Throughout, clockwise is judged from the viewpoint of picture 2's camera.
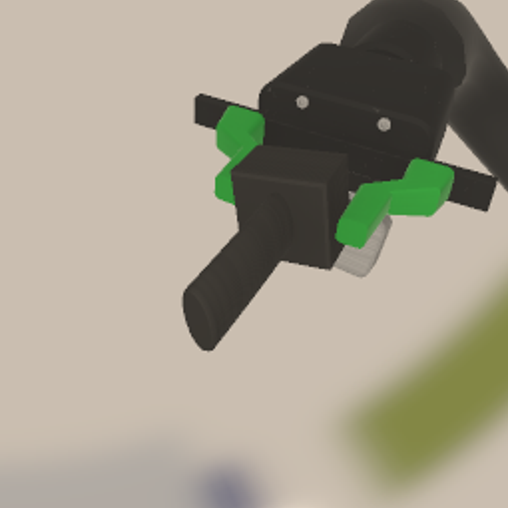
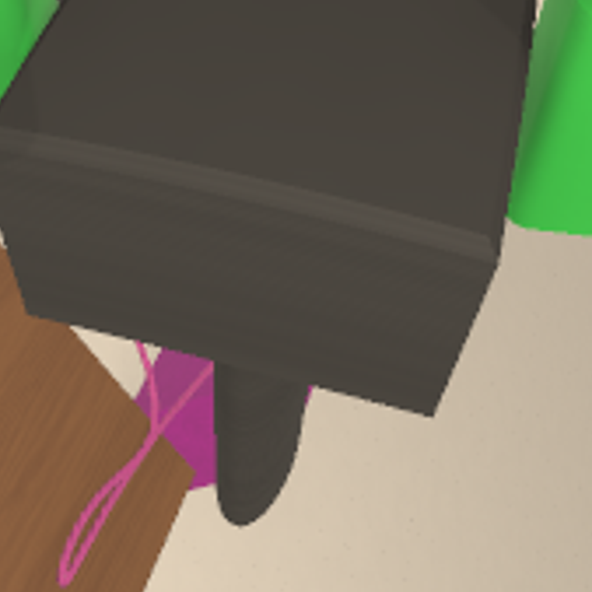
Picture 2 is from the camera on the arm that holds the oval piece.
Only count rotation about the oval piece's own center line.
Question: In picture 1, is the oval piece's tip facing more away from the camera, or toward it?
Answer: toward
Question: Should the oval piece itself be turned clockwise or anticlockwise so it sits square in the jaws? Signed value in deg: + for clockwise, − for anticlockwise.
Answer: -12
